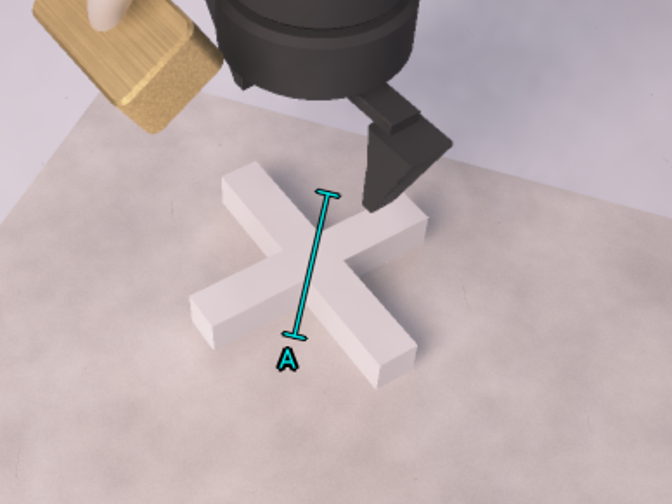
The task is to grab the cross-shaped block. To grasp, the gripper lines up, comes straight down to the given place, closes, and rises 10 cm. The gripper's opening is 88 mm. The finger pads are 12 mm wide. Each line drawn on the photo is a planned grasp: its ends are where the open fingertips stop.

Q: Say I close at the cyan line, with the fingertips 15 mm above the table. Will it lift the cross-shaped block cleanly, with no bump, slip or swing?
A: Yes
